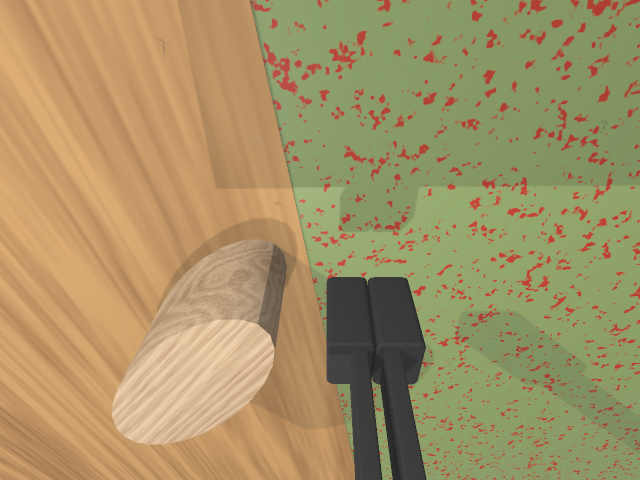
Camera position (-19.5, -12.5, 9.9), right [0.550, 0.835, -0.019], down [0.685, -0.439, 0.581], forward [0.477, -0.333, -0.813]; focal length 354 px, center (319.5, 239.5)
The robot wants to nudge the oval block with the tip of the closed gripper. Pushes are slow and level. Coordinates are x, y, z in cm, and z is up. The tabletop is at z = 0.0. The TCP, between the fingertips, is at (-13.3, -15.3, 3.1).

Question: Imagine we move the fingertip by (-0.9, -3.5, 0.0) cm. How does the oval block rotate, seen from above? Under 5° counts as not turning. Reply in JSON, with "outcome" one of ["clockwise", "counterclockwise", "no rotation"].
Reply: {"outcome": "counterclockwise"}

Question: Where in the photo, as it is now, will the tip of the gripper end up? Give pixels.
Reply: (245, 325)

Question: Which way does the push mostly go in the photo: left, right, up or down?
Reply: left

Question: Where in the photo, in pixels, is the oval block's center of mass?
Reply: (202, 346)

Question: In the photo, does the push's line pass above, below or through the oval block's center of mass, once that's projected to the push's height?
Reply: Above it
